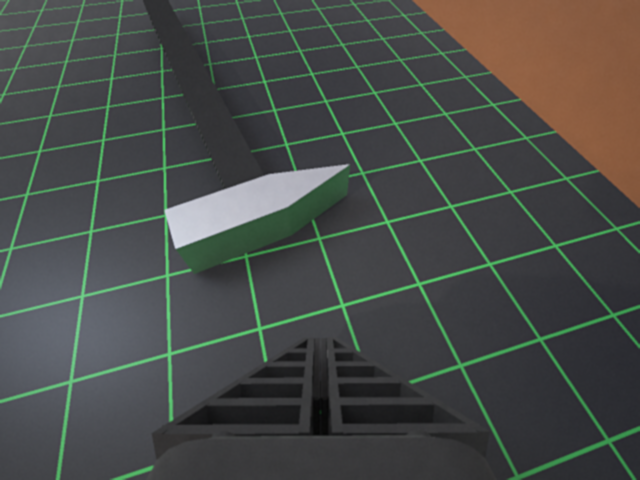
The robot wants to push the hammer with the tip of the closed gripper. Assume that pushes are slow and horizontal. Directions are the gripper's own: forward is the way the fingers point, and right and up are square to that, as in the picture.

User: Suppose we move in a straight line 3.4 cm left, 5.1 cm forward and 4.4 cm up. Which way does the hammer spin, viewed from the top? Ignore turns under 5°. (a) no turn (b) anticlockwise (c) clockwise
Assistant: a
